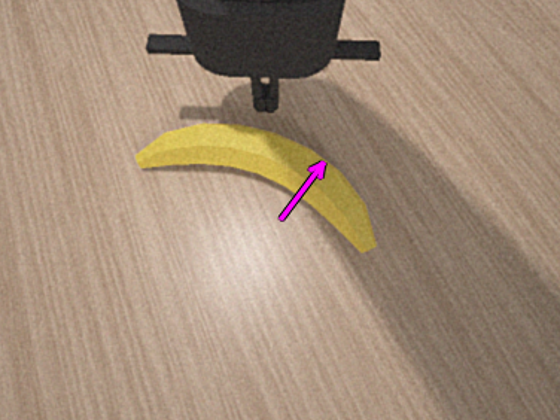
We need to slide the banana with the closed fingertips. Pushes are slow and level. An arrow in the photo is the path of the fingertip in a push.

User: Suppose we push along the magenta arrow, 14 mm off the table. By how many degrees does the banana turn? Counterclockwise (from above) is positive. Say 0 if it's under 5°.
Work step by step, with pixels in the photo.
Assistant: The push goes from (281, 218) to (322, 163).
In the photo, it goes mostly up.
The center of mass is at (262, 164).
The push's line passes right of the center of mass.
Pushing up, right of the center of mass, turns it counterclockwise.
Answer: 27
